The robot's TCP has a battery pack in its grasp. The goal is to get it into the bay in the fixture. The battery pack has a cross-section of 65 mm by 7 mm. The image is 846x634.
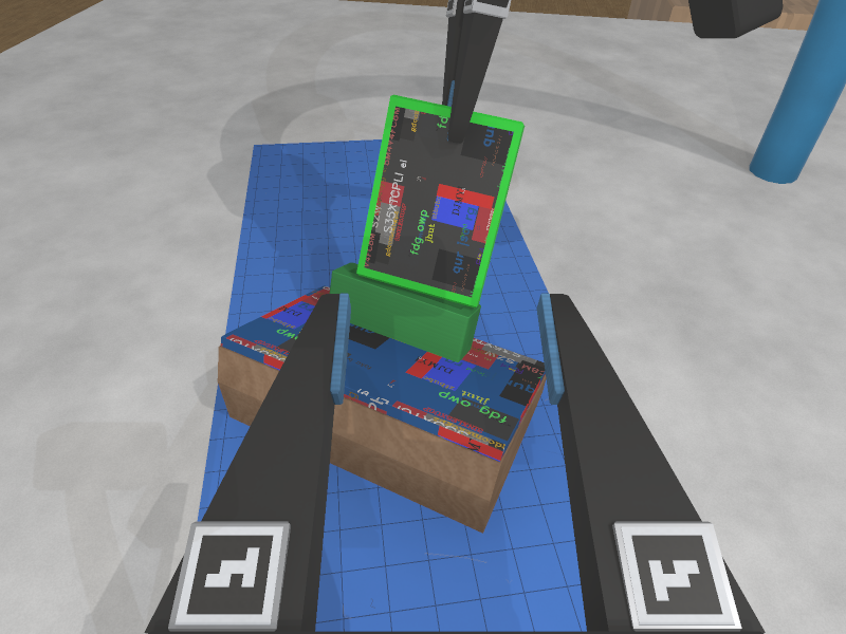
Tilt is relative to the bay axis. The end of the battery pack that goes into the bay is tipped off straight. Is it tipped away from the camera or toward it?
toward
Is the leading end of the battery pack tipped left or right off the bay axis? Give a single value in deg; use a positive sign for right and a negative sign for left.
-2
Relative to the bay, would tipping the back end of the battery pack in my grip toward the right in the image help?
No
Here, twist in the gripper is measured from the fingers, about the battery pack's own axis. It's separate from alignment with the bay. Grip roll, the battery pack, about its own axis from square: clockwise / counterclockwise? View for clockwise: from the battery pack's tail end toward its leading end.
clockwise
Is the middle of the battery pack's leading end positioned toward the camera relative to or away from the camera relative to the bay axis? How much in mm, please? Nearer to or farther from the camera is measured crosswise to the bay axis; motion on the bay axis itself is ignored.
toward, 5.5 mm
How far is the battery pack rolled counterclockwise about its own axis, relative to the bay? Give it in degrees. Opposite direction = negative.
7
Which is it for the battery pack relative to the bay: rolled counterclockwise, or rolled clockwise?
counterclockwise
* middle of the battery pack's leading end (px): [416, 290]
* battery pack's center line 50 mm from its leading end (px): [438, 193]
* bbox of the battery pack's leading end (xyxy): [358, 274, 476, 307]
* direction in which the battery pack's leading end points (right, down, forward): [-0.22, 0.94, 0.28]
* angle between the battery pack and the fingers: 8°
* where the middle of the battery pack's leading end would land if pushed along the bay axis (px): [416, 293]
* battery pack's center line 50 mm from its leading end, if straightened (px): [434, 195]
